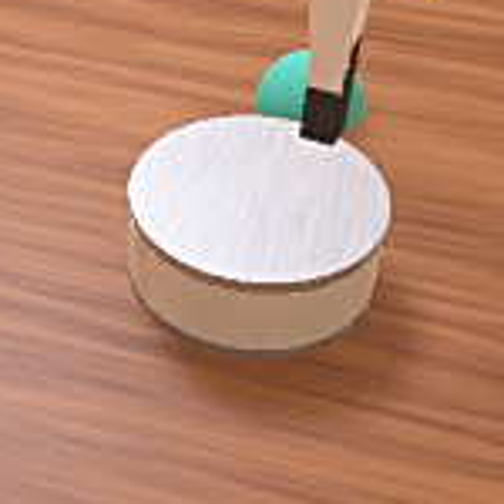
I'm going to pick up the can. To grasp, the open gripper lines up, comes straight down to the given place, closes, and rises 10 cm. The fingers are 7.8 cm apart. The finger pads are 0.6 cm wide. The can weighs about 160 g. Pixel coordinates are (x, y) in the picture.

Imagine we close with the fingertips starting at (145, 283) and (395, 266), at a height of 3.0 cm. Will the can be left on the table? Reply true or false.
true
